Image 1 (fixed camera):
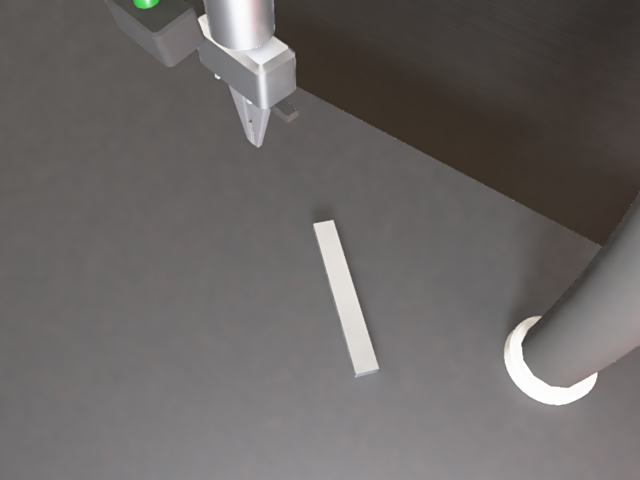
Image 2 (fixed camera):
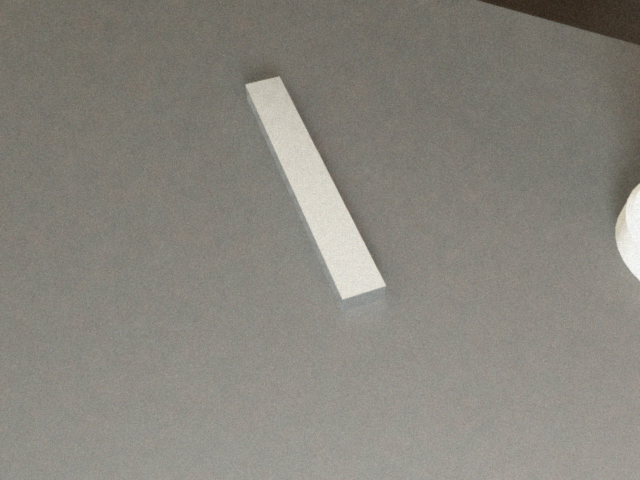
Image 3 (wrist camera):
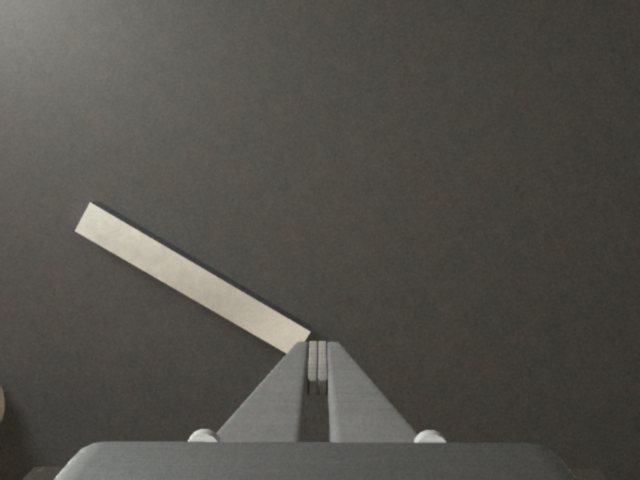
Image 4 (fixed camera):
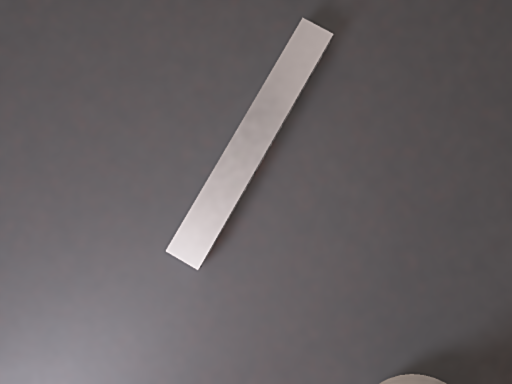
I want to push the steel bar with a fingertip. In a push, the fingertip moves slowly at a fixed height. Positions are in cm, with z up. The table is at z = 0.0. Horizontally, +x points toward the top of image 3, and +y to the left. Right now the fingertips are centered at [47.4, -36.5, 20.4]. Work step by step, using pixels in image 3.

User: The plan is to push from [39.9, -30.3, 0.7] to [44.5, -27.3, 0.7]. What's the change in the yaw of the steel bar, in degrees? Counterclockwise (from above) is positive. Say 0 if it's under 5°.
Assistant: Center of mass: [197, 280]
Path: [237, 336] to [195, 277]
The line of the push goes through the center of mass.
The fingertip meets that side 65° from head-on, so it slides along it, and the force ends up right of the center of mass.
That turns it counterclockwise.
Answer: 11
